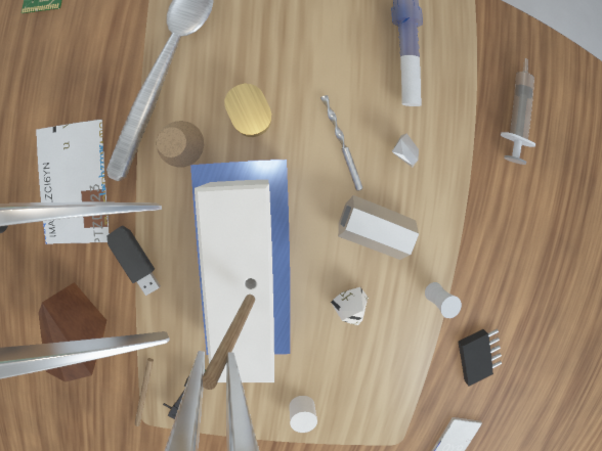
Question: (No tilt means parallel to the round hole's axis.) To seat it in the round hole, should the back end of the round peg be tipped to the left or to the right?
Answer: right

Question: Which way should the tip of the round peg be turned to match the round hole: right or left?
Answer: Left

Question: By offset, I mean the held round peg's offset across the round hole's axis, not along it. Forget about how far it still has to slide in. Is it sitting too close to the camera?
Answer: No

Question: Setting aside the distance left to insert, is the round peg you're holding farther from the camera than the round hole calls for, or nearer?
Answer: Farther

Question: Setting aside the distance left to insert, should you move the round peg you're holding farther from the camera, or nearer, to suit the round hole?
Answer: Nearer
